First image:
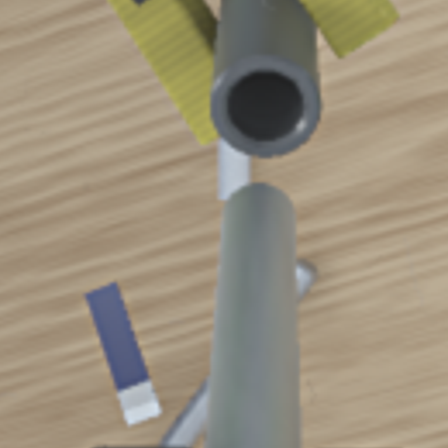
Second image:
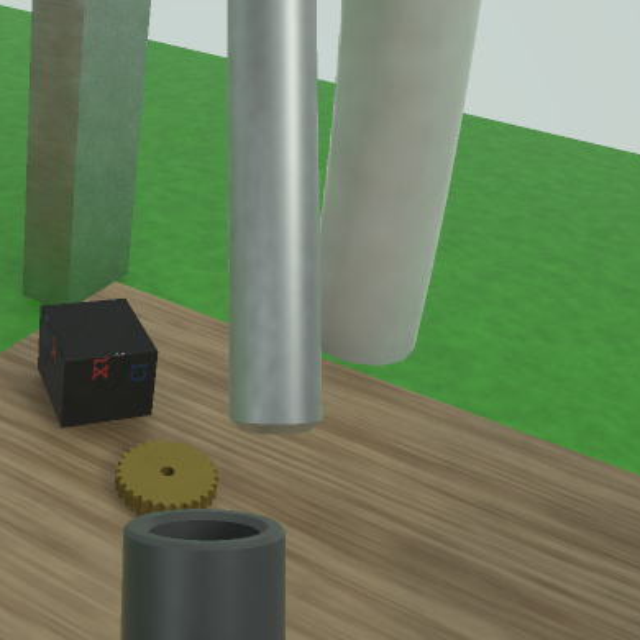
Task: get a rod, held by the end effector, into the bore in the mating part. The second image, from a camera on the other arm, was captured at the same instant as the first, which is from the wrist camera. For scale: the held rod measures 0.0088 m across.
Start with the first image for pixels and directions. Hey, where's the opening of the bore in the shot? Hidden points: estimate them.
[265, 108]

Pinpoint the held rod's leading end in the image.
[258, 212]

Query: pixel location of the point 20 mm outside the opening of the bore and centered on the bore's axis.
[264, 180]

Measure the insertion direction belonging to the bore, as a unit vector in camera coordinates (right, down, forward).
[-0.02, -0.33, 0.94]

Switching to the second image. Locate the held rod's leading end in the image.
[275, 429]

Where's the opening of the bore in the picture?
[204, 524]

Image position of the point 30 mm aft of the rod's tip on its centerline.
[272, 117]

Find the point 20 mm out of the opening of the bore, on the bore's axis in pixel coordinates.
[207, 288]

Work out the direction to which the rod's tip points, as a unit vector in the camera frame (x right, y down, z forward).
[0.00, 1.00, -0.08]

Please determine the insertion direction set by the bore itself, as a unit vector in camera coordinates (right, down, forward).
[-0.01, 0.99, -0.11]

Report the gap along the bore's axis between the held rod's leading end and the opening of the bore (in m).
0.007 m

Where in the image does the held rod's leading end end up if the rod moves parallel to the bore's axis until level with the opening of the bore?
[275, 505]

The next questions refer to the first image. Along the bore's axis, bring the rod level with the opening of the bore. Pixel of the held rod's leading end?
[259, 186]

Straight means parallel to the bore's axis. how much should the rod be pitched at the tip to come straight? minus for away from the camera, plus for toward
+2°

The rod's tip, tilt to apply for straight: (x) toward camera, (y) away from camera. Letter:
x

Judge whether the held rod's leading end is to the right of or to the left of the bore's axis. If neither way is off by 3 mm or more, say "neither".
neither

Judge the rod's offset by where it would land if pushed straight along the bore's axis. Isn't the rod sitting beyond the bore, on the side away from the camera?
Yes

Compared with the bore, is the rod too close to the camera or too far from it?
Too far

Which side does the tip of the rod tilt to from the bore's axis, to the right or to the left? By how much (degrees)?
0°
